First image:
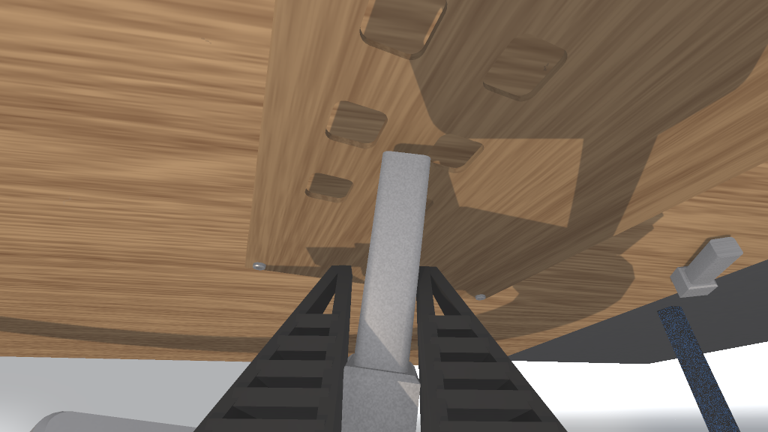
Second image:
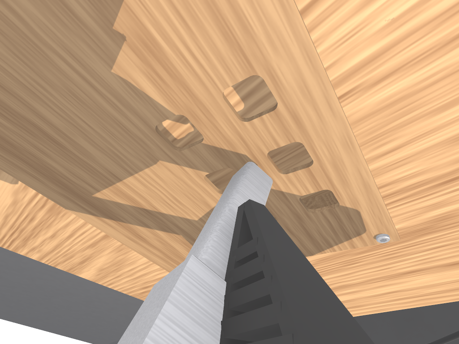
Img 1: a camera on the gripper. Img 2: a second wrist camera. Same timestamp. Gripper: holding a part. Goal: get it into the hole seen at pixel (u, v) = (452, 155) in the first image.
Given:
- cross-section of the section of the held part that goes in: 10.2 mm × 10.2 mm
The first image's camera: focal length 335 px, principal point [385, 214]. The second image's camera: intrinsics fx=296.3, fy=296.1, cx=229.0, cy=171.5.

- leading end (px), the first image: [405, 162]
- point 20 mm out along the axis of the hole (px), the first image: [463, 228]
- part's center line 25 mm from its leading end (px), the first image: [391, 275]
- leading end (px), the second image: [251, 180]
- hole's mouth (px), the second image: [224, 181]
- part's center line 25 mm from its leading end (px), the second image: [228, 232]
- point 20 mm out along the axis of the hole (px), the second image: [217, 232]
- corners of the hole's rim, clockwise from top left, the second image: [201, 176], [229, 165], [248, 186], [220, 195]
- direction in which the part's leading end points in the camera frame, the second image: [0.29, -0.48, 0.83]
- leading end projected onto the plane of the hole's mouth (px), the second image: [252, 168]
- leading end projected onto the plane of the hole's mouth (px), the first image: [405, 145]
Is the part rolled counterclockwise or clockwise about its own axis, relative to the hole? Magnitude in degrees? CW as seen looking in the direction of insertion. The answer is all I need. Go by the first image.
21.4° counterclockwise
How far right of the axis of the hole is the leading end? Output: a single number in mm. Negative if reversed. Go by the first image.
-10.8
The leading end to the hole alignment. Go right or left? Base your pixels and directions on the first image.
right
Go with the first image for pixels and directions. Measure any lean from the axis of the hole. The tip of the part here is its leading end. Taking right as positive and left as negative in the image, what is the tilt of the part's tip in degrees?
10.7°
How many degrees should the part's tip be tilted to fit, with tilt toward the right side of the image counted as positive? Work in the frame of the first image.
-10.7°
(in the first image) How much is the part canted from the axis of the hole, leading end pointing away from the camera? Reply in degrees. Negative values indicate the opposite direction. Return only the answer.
-17.5
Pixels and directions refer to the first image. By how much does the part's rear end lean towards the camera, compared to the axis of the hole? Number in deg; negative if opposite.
-17.5
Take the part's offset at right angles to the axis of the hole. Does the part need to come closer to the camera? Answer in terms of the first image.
No.
